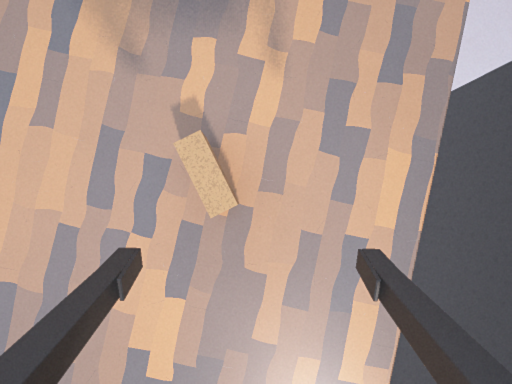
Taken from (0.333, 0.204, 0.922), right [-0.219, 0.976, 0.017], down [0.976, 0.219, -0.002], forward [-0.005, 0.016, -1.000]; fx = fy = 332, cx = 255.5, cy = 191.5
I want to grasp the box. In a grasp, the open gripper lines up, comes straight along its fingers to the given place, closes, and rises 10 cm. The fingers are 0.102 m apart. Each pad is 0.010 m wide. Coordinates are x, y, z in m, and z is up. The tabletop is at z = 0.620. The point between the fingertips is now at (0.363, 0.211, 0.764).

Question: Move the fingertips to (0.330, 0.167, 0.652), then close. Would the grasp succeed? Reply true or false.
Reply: true

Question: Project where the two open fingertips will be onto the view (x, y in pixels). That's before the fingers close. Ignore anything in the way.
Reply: (142, 179) and (268, 180)
